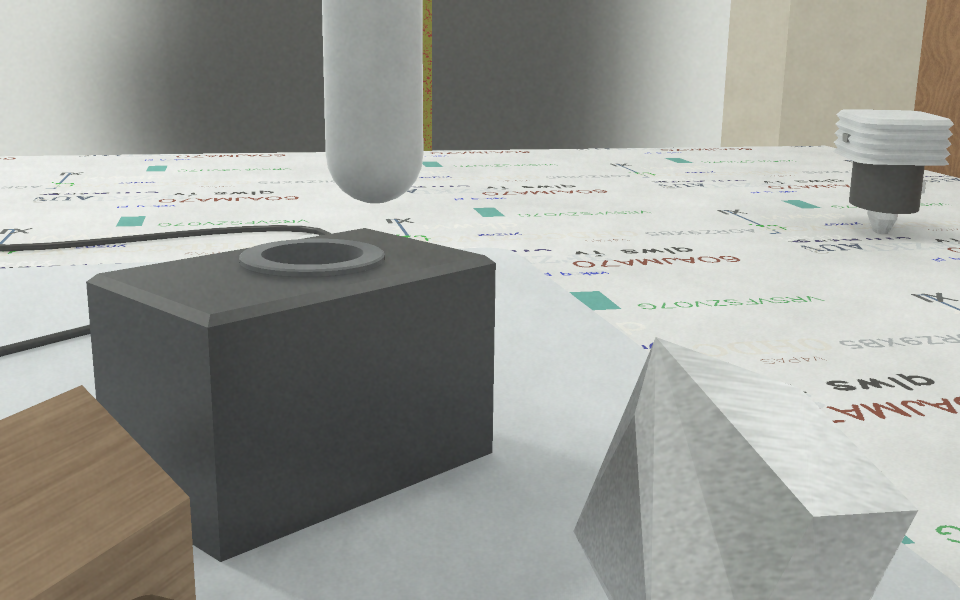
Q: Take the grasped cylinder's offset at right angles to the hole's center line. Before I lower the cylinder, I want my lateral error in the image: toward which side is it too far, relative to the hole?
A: The right.

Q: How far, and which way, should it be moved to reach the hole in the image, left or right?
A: 13.8 mm left

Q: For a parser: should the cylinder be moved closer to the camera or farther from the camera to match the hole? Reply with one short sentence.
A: It should be moved closer to the camera.

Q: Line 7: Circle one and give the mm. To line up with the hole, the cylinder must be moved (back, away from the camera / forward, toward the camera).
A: Forward, toward the camera, 10.3 mm

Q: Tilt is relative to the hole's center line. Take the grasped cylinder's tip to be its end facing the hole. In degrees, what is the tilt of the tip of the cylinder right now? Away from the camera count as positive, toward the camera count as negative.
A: -4°
